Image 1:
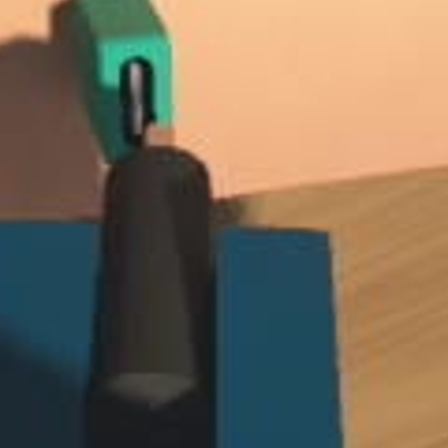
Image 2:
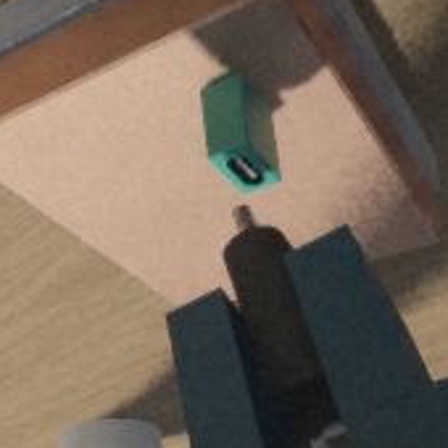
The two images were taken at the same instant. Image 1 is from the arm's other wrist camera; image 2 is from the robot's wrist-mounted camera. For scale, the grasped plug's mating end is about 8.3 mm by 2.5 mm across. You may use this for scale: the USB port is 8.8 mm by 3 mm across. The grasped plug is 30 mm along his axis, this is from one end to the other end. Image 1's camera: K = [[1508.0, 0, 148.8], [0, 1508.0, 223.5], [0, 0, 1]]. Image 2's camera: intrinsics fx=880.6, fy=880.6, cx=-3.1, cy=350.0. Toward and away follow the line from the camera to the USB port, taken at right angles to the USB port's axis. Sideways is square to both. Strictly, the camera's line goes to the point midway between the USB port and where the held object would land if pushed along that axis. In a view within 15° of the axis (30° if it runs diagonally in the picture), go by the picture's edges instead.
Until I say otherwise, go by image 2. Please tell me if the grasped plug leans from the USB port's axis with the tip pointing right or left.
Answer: left
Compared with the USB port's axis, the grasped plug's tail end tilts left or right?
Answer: right
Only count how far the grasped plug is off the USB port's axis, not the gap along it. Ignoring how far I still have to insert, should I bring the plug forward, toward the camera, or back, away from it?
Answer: I should bring it back.
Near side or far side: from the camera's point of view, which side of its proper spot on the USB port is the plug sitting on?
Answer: Near side
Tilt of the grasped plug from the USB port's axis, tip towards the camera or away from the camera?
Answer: away
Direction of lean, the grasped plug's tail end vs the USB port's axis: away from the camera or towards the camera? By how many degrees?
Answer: 13.0° towards
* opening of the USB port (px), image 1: (138, 103)
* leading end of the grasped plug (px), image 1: (159, 161)
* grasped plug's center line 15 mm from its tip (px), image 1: (155, 289)
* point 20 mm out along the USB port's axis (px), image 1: (191, 223)
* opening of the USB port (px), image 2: (245, 171)
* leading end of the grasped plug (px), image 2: (249, 222)
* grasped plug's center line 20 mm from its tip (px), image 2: (293, 337)
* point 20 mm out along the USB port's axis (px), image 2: (262, 301)
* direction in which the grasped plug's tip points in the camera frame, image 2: [-0.10, -0.79, 0.60]
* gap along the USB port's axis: 8.5 mm
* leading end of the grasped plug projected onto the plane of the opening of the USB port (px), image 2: (242, 168)
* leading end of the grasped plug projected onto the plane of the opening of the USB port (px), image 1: (138, 114)
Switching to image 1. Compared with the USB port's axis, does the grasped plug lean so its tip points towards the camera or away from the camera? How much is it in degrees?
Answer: 4.2° towards
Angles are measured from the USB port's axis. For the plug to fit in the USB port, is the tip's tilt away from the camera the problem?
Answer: No
